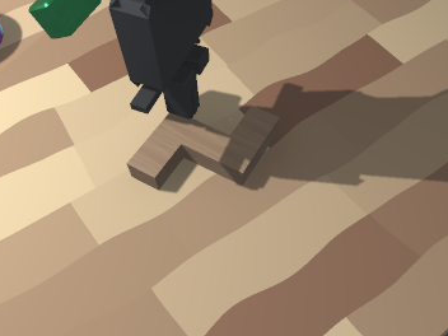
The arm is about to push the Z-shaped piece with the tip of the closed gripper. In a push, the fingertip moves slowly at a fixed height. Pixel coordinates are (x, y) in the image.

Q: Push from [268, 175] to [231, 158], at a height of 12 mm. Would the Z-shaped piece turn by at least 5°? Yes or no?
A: No

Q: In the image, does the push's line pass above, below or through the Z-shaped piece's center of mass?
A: Through it
